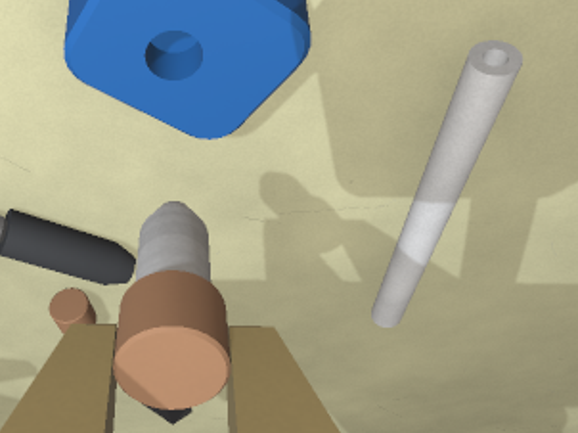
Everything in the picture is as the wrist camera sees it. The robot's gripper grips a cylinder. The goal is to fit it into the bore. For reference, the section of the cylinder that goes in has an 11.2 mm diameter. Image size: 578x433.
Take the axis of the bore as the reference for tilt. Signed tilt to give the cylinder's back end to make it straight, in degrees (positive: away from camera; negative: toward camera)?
+20°

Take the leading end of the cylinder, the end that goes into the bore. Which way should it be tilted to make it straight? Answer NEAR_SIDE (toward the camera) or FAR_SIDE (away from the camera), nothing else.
NEAR_SIDE

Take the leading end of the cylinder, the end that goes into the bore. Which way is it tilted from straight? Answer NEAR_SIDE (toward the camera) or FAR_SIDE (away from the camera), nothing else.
FAR_SIDE
